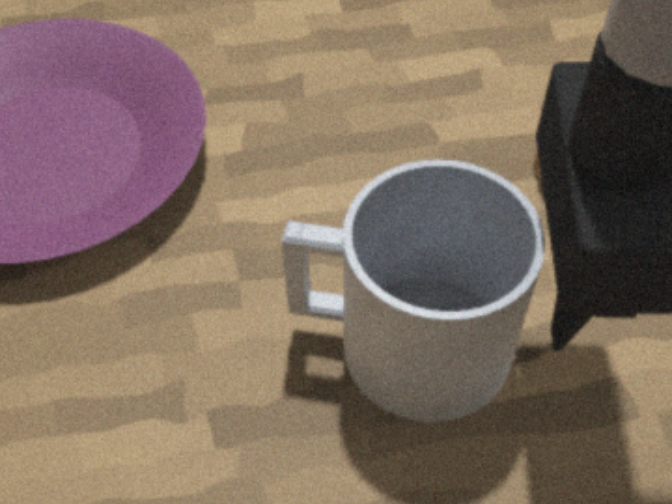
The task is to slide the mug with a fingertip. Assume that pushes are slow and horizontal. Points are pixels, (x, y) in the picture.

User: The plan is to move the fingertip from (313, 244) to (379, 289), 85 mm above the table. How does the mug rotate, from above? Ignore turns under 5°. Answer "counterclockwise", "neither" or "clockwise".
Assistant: counterclockwise
